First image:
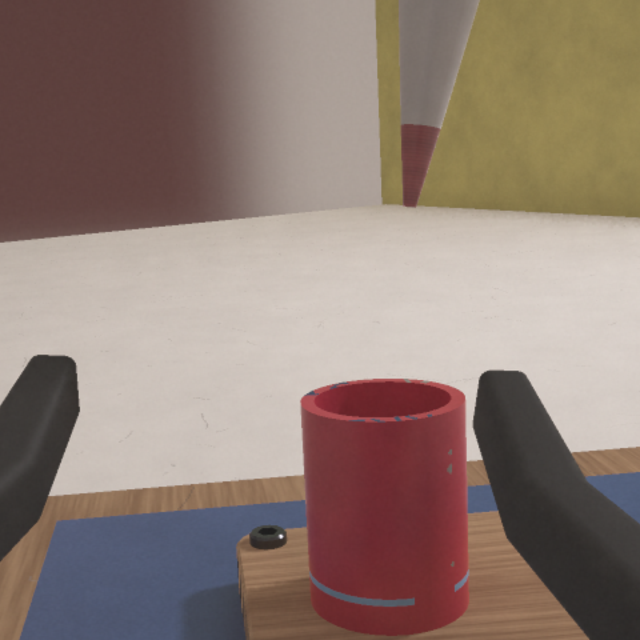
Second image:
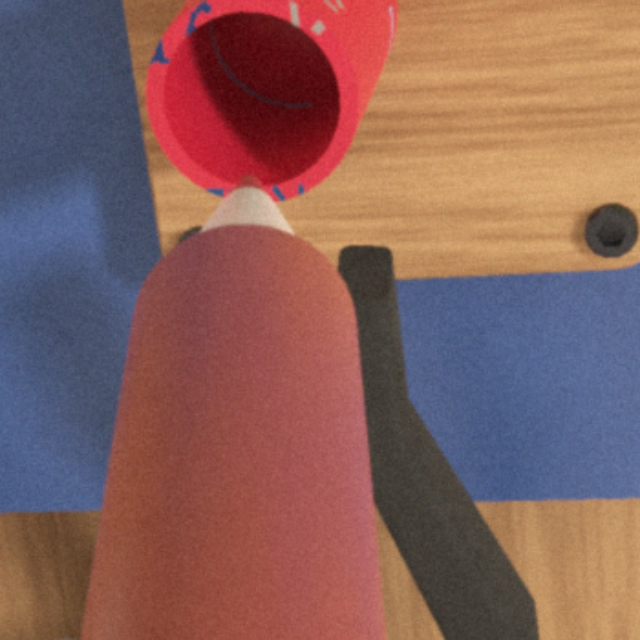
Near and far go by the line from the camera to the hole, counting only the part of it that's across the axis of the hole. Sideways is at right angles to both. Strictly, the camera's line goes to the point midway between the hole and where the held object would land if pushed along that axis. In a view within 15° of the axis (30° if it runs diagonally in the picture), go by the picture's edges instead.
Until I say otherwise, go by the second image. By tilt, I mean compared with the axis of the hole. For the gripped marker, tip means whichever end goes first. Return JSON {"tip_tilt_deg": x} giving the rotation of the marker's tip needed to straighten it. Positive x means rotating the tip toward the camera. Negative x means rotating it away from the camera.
{"tip_tilt_deg": 10}

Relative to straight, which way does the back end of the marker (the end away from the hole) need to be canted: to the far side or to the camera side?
Far side

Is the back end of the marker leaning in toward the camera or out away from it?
toward

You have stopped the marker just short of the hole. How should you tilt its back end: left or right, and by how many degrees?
Left, 7°

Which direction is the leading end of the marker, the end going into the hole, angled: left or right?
left

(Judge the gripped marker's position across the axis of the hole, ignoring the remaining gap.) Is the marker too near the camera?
Yes

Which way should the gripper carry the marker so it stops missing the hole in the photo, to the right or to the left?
It should carry it to the left.
